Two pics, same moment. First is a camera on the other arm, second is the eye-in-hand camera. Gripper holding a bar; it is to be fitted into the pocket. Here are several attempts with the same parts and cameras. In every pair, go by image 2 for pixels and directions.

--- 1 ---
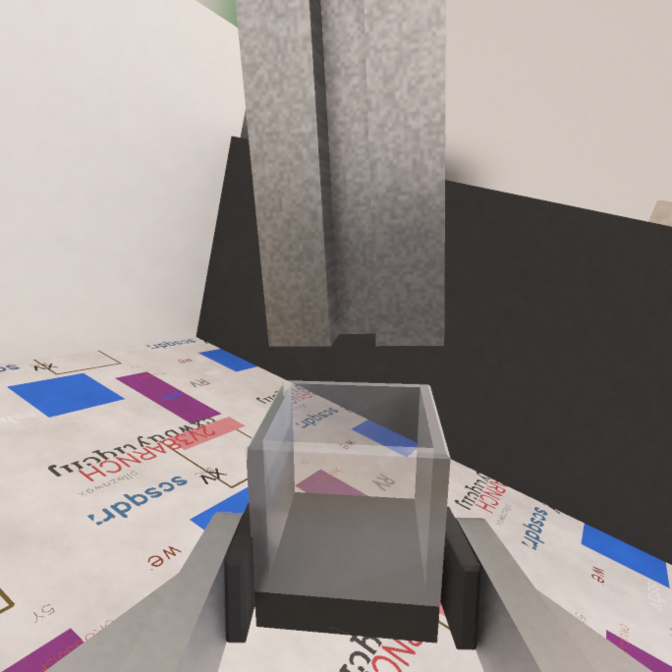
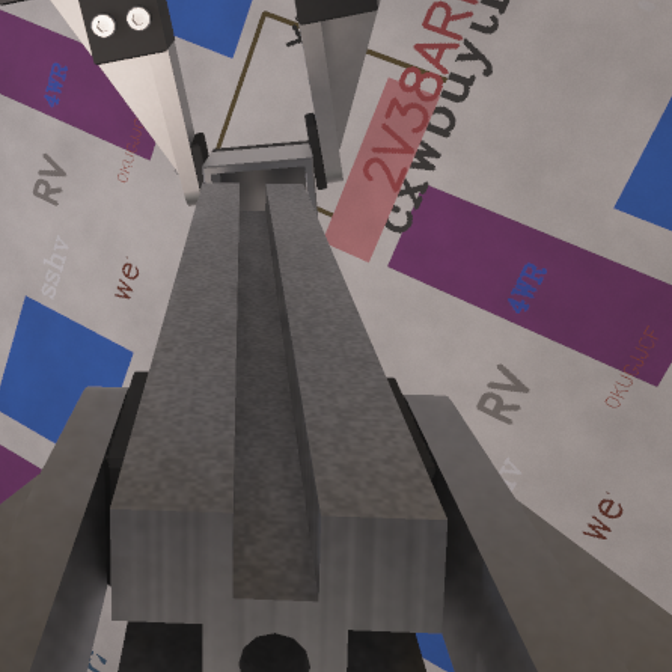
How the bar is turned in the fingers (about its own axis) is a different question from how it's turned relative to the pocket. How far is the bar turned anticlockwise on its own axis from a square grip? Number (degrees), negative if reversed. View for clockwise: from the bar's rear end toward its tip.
0
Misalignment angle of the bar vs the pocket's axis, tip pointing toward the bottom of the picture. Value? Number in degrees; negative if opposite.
0
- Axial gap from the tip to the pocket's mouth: 12.1 mm

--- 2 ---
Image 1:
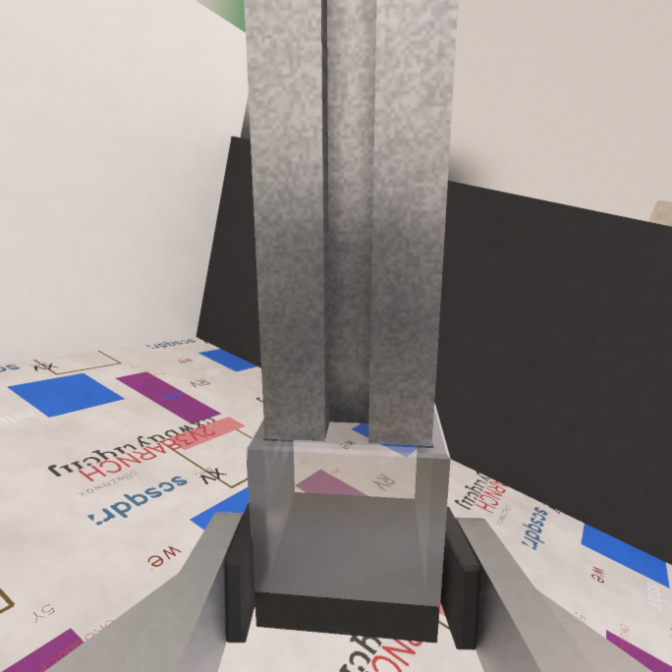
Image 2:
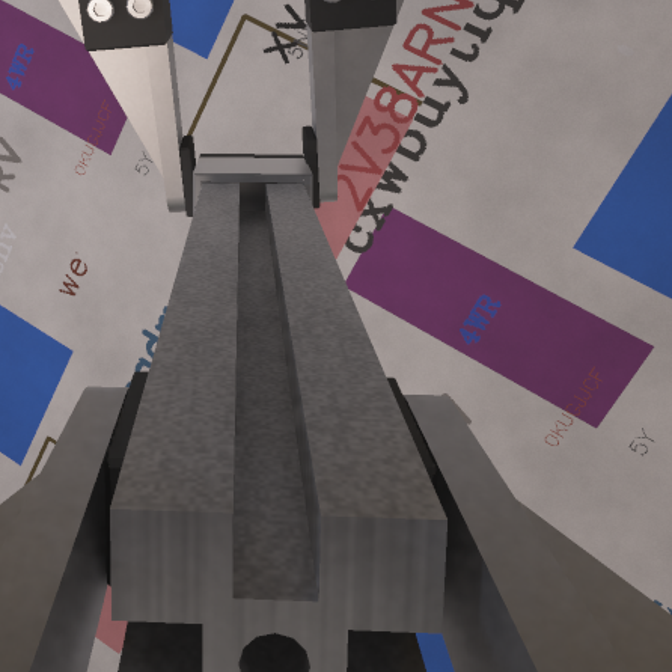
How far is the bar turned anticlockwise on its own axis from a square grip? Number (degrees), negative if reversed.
0
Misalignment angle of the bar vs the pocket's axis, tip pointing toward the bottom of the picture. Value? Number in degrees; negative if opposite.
0
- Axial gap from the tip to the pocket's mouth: 0.1 mm

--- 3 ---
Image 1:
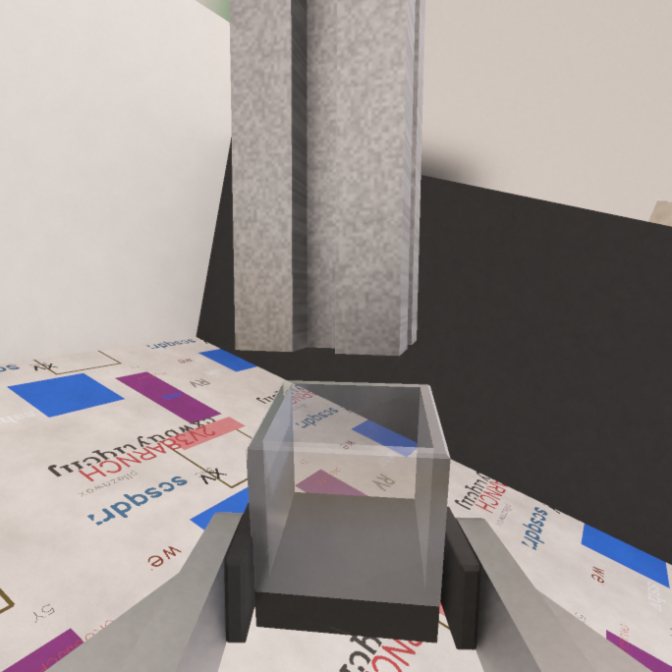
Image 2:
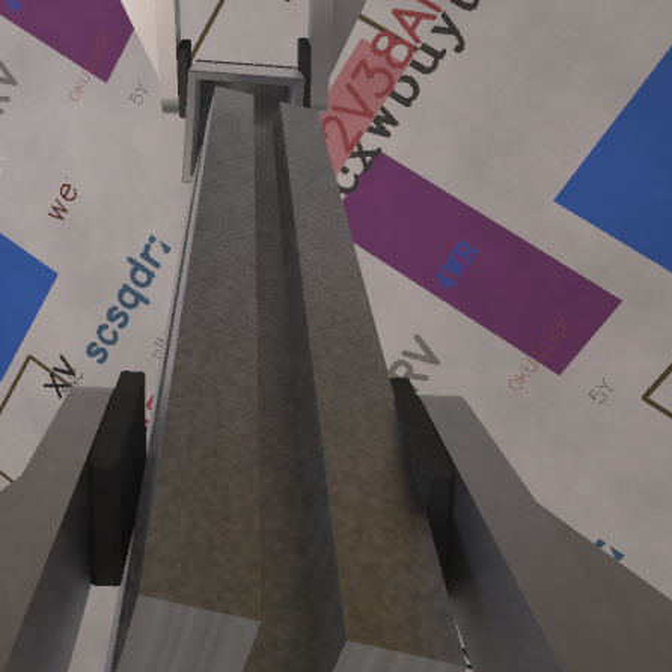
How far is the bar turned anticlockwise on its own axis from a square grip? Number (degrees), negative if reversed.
-14
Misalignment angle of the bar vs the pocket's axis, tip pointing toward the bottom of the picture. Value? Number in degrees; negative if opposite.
-10
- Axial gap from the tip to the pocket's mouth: 9.2 mm

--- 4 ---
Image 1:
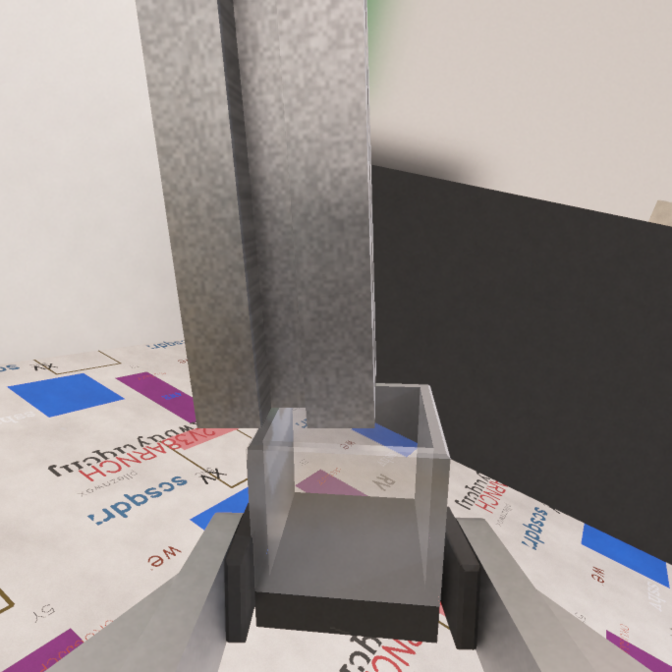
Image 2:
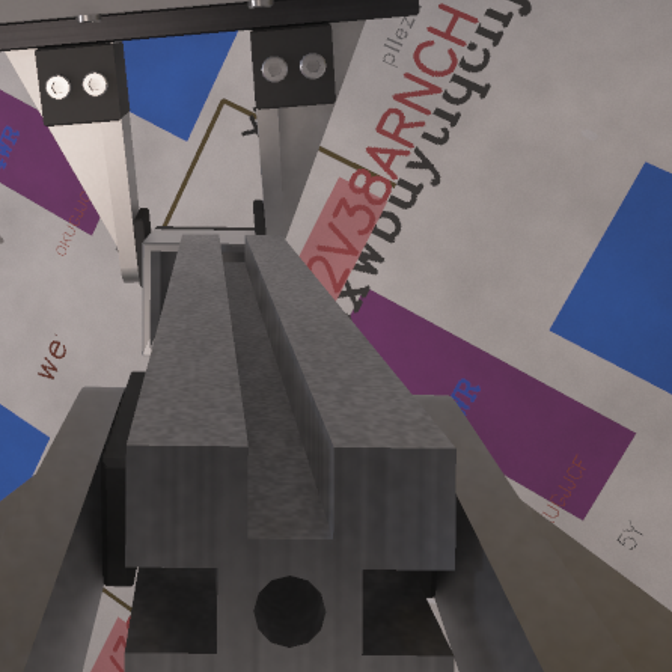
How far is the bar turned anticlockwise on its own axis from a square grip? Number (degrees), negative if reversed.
0
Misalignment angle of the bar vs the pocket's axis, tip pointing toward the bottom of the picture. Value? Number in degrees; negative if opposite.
1
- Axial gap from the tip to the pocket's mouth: 3.9 mm

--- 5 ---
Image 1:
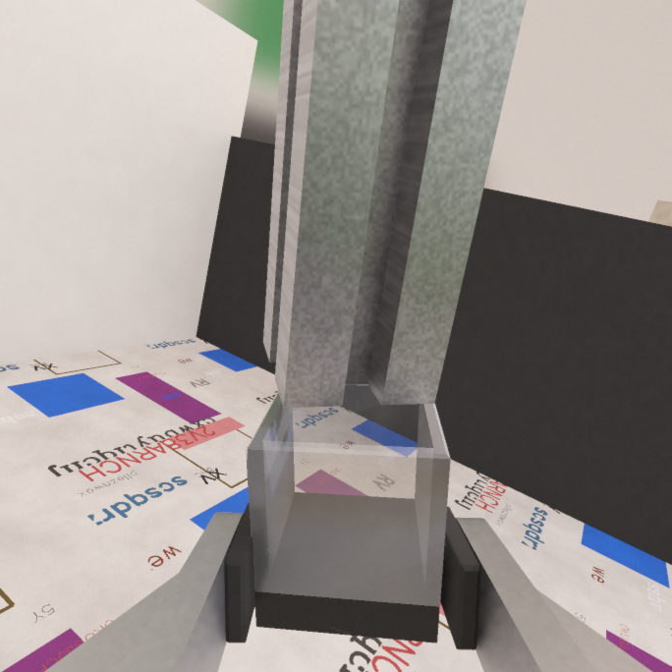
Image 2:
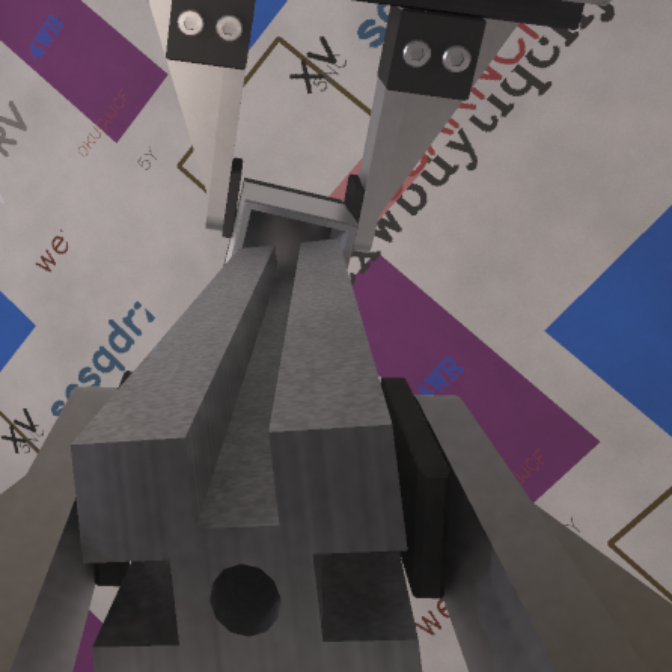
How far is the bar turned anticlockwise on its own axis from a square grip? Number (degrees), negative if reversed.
7
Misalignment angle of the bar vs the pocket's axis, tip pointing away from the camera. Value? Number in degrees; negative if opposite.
9
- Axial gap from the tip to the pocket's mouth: 4.7 mm

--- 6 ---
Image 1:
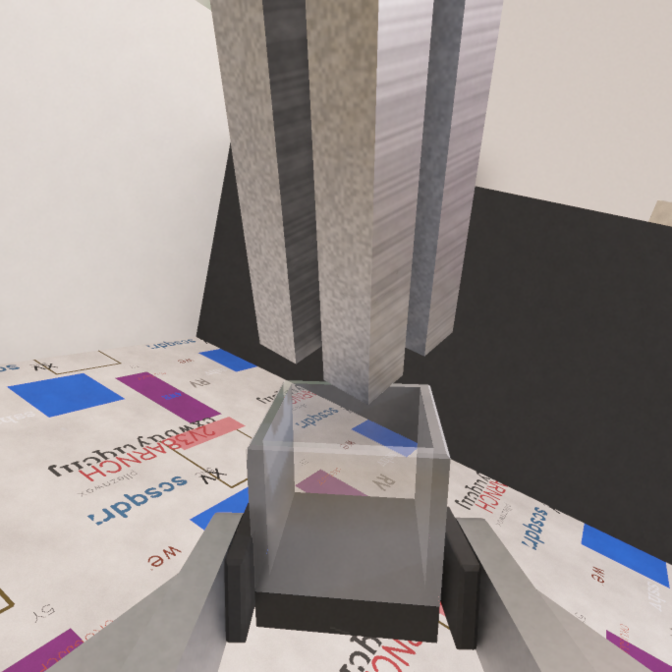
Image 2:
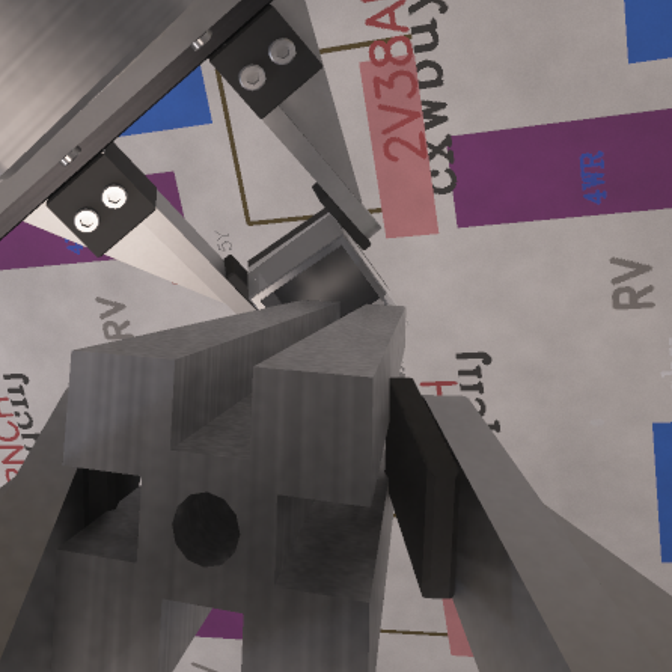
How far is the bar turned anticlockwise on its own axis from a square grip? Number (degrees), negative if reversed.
-2
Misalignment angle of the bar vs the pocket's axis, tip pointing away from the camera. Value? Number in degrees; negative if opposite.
21
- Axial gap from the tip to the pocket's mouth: 8.8 mm
